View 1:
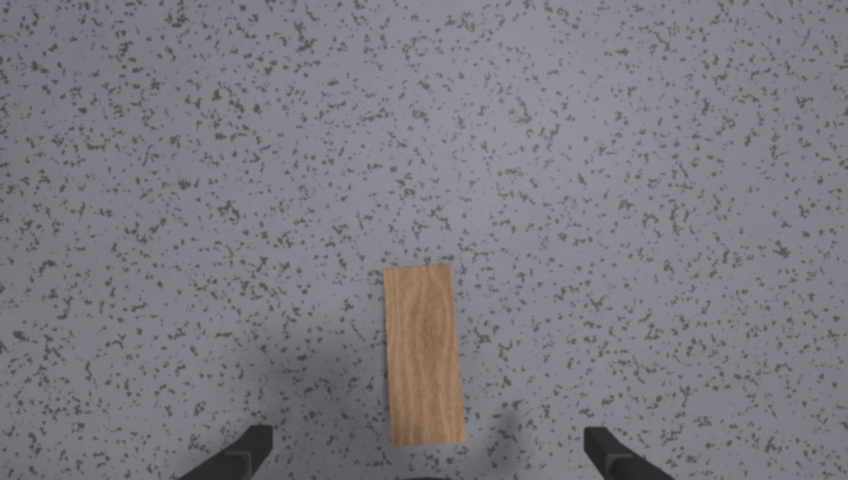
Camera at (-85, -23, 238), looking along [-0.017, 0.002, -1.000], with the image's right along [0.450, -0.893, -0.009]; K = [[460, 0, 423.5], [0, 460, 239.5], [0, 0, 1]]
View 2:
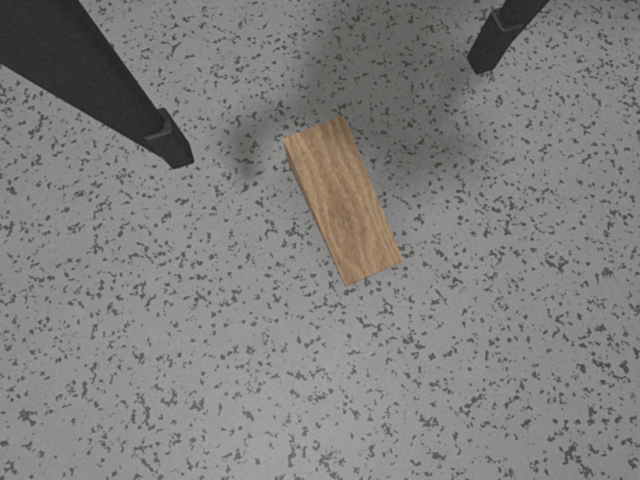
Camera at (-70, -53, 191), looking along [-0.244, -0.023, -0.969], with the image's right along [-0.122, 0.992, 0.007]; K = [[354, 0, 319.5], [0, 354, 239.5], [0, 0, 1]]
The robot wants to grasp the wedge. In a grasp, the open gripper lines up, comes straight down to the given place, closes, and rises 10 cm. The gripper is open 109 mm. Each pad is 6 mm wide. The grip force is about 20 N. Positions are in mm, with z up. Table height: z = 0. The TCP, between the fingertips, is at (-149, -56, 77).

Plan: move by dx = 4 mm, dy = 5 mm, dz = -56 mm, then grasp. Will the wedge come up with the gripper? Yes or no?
No

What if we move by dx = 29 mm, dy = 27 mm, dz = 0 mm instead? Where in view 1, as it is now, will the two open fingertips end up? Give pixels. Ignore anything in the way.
(240, 329) and (551, 330)

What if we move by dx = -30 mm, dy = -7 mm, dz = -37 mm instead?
(286, 469) and (537, 470)

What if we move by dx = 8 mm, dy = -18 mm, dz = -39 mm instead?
(349, 400) and (598, 401)
